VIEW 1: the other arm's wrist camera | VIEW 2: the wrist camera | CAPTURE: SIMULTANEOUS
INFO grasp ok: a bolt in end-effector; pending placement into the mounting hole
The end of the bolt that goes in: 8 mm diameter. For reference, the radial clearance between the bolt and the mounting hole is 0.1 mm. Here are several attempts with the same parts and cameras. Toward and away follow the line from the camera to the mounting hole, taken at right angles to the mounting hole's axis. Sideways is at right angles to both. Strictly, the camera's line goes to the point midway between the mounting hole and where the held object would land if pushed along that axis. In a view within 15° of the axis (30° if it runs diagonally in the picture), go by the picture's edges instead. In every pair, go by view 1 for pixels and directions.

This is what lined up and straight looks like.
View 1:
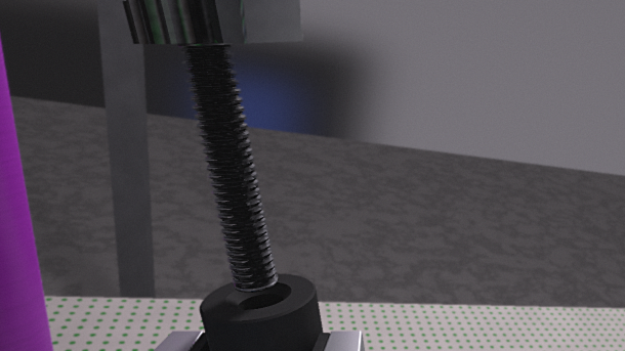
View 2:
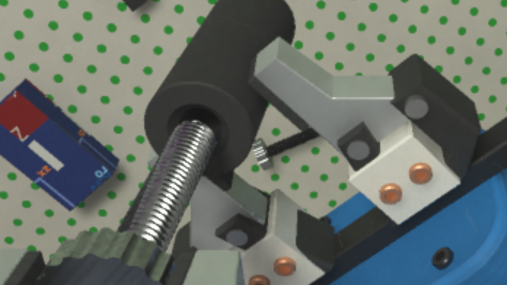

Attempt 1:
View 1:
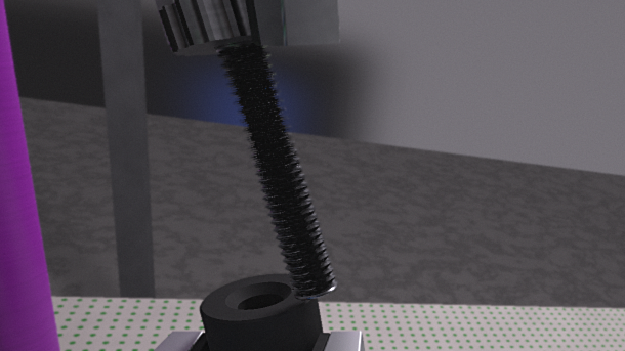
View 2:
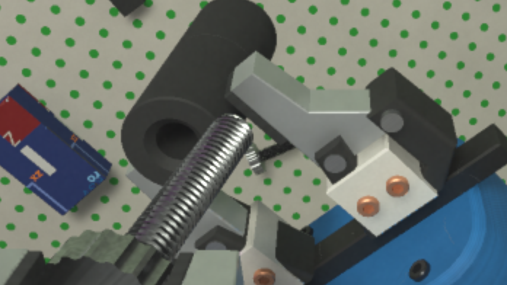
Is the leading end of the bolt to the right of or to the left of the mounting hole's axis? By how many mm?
9.9 mm right
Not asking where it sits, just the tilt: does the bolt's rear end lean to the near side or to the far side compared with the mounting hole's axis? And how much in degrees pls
7° to the far side
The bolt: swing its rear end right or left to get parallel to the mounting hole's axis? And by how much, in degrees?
7° right
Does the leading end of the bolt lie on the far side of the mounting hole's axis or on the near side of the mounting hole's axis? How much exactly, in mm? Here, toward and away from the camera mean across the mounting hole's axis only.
8.6 mm to the near side
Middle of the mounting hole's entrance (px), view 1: (258, 295)
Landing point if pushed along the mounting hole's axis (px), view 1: (318, 304)

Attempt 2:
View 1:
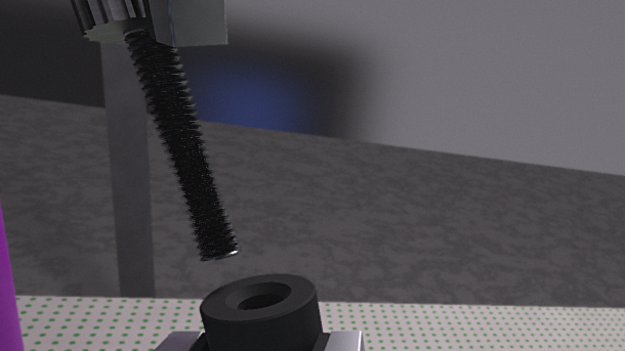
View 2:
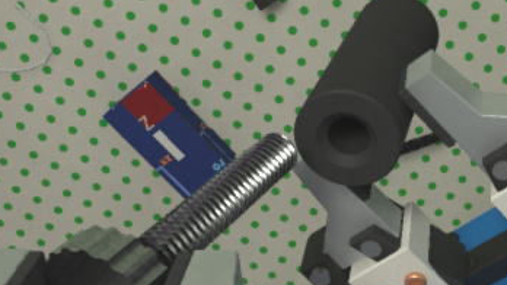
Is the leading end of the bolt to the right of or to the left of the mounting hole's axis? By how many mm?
4.9 mm left
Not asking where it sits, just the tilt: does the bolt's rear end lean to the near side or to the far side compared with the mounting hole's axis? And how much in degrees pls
13° to the far side
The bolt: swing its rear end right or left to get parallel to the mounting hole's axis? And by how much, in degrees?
5° right
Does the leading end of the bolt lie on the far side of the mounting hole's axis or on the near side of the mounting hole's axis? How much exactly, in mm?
10.2 mm to the far side
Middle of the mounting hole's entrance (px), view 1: (258, 295)
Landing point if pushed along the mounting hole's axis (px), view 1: (227, 280)

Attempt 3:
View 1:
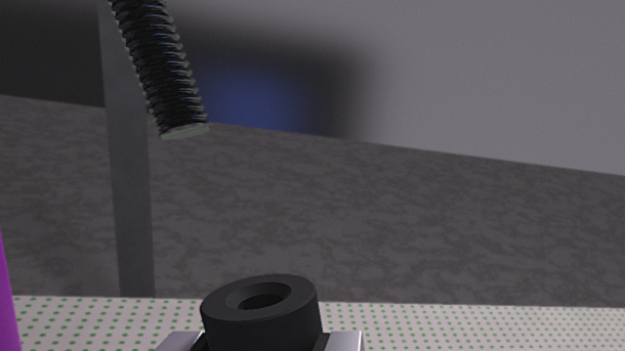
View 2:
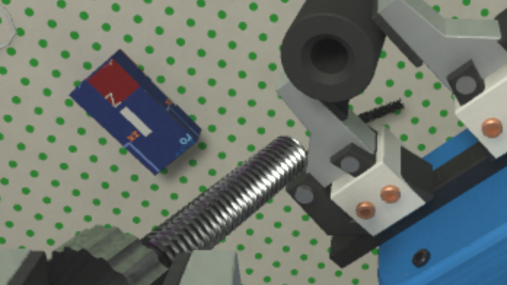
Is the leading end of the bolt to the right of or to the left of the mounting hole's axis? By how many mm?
5.5 mm left
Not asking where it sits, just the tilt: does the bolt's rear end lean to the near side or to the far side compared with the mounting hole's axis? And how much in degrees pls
19° to the far side
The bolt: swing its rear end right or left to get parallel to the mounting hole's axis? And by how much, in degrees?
7° right
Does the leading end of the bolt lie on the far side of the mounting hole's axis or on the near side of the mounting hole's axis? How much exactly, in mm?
0.7 mm to the near side
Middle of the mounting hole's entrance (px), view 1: (258, 295)
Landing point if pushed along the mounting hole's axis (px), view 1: (227, 303)

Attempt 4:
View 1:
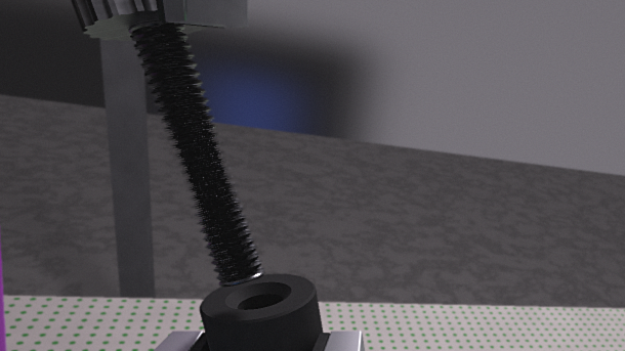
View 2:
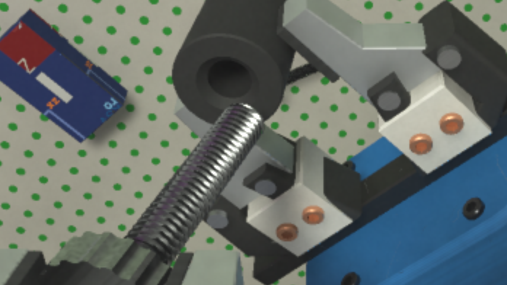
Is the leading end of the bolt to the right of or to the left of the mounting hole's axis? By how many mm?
2.1 mm left
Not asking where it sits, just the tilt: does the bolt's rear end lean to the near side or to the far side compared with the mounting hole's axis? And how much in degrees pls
12° to the far side
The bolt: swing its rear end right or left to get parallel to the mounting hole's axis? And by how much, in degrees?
6° right
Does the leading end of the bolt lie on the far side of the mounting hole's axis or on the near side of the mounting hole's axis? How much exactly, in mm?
5.1 mm to the near side
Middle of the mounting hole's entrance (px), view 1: (258, 295)
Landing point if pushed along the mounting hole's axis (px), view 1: (249, 308)
